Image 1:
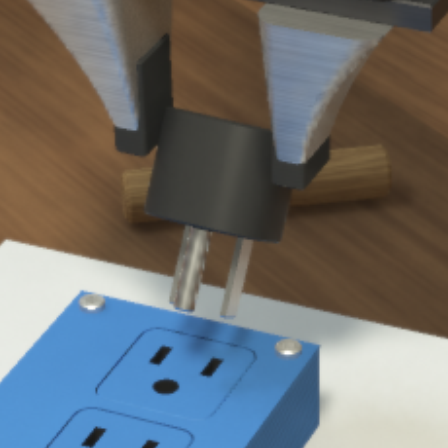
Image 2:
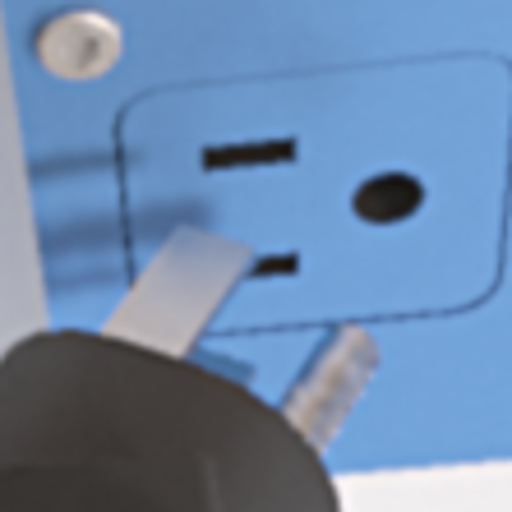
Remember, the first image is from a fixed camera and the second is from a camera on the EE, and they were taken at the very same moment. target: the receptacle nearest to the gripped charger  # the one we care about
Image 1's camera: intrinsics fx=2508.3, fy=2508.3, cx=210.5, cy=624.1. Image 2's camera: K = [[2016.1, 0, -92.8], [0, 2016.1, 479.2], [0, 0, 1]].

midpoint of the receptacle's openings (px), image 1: [176, 373]
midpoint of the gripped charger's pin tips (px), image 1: [193, 310]
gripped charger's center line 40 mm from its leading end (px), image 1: [233, 132]
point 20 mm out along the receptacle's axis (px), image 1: [174, 297]
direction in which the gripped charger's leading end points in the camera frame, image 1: [-0.22, 0.95, 0.20]
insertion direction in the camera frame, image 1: [0.02, 0.77, 0.64]
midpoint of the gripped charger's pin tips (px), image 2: [282, 319]
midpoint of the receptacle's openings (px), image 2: [314, 206]
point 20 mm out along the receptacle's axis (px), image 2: [344, 388]
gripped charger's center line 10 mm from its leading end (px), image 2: [223, 407]
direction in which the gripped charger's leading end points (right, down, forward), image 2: [0.53, -0.69, 0.50]
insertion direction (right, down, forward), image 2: [0.02, -0.77, 0.64]
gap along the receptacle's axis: 15 mm
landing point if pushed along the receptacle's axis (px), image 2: [264, 187]
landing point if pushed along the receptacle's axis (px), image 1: [194, 366]
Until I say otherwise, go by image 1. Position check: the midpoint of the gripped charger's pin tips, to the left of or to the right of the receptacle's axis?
right
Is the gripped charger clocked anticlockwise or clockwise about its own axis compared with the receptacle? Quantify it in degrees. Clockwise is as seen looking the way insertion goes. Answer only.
clockwise, 1 degree
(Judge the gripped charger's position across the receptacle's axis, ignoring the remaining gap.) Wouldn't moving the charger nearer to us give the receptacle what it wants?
Yes
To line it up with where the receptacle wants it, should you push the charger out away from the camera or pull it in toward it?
Pull in
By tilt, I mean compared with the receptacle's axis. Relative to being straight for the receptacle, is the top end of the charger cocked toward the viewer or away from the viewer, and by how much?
Away from the viewer, 28°
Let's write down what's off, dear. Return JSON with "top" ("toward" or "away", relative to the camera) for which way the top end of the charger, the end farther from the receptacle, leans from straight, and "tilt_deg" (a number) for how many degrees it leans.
{"top": "away", "tilt_deg": 28}
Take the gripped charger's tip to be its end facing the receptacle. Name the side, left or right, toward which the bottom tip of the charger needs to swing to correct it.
right
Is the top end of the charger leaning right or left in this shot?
Right.
